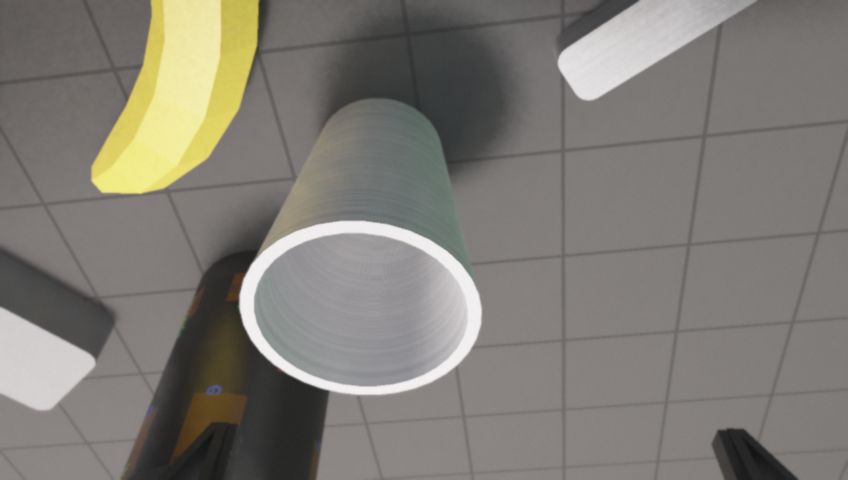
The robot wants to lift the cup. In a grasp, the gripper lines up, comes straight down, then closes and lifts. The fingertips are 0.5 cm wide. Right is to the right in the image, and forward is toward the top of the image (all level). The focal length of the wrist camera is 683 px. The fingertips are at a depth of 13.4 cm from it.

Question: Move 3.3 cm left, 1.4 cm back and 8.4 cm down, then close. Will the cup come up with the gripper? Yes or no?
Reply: Yes

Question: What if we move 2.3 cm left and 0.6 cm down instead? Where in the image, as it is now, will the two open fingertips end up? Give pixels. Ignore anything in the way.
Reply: [133, 404] and [589, 410]

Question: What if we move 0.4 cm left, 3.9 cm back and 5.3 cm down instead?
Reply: [287, 360] and [604, 364]
